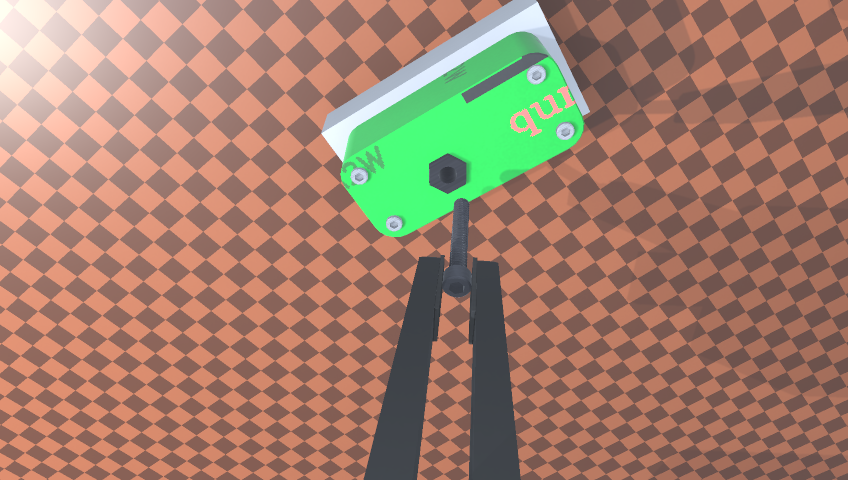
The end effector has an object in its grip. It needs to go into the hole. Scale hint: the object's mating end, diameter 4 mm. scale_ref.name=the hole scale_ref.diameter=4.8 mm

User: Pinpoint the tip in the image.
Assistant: [461, 204]
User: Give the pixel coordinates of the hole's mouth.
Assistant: [447, 175]
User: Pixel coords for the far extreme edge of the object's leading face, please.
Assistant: [462, 210]
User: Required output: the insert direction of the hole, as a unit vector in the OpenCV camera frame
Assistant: [-0.02, -0.53, 0.85]
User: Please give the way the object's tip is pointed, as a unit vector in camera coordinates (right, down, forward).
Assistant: [0.08, -0.62, 0.78]
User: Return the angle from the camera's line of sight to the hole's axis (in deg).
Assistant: 25.8
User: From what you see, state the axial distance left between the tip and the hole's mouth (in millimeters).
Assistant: 10.7
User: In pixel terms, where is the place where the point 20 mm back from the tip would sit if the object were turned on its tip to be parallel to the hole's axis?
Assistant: [468, 246]
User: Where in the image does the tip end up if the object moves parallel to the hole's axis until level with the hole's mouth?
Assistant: [458, 184]
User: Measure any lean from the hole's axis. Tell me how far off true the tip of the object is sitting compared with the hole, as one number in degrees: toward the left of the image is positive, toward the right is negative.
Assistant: -6.8°
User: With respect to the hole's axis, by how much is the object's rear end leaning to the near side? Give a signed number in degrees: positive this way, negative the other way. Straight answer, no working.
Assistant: -5.9
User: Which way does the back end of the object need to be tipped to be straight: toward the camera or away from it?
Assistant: The back end needs to be tipped toward the camera.
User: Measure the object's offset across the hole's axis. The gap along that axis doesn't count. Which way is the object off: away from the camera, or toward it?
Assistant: away
